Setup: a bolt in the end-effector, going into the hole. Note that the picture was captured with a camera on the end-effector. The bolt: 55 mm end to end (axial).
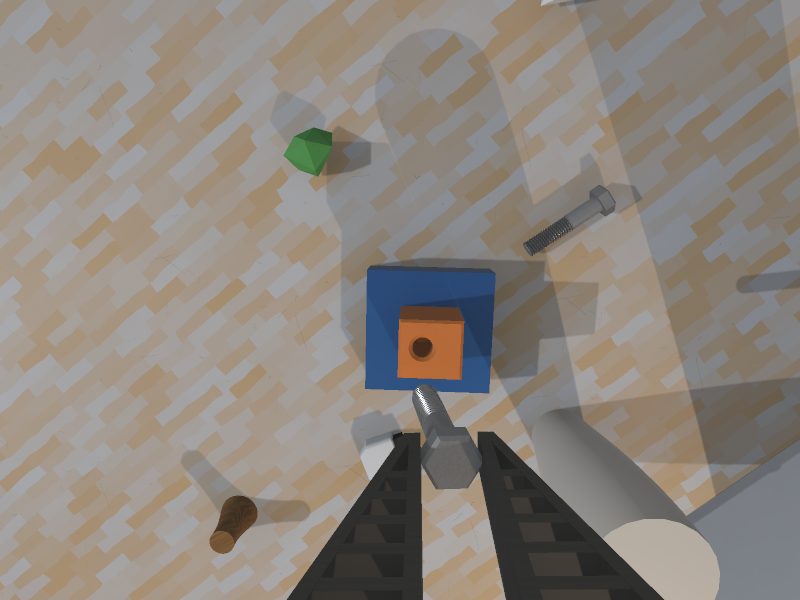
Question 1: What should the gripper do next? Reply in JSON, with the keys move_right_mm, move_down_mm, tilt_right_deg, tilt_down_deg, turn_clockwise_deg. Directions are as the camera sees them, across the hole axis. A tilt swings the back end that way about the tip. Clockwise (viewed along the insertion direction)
{"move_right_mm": -0.1, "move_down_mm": 0.0, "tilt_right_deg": -8, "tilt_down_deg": 0, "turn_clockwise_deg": 0}
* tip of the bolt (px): (424, 396)
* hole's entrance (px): (422, 348)
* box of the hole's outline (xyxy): [412, 338, 432, 358]
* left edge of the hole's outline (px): (412, 348)
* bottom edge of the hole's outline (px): (422, 358)
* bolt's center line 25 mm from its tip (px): (435, 421)
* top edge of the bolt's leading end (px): (424, 383)
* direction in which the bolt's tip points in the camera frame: [-0.10, -0.16, 0.98]
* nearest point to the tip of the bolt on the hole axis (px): (424, 396)
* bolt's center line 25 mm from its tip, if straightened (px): (425, 422)
